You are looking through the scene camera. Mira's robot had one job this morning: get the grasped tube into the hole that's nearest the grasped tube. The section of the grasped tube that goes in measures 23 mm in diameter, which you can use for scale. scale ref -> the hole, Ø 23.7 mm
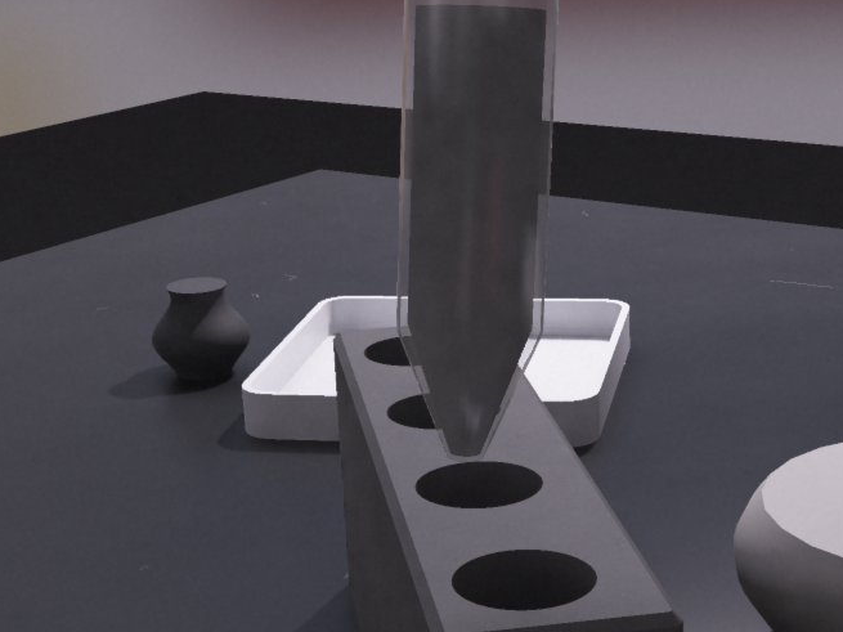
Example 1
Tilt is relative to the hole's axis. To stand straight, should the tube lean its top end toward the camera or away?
toward

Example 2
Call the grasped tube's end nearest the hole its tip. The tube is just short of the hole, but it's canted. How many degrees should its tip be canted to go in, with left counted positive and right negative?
-4°

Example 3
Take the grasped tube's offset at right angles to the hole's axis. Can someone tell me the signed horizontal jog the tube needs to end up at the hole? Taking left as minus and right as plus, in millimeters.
+9 mm

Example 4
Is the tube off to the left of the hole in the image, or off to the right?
It's off to the left.

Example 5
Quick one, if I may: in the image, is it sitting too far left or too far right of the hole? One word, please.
left

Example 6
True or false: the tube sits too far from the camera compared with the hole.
True
